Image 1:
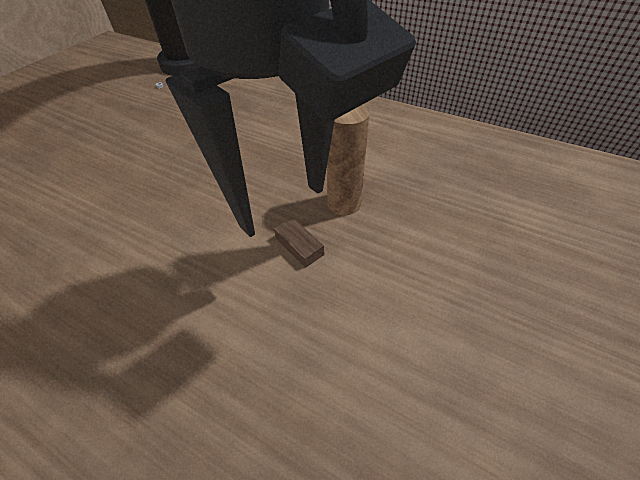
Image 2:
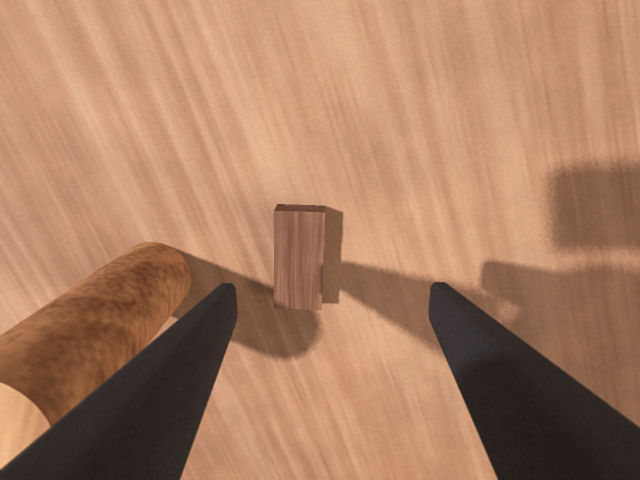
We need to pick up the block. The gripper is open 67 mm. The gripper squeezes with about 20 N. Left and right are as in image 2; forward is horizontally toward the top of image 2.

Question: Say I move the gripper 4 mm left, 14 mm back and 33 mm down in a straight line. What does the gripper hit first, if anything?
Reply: Nothing
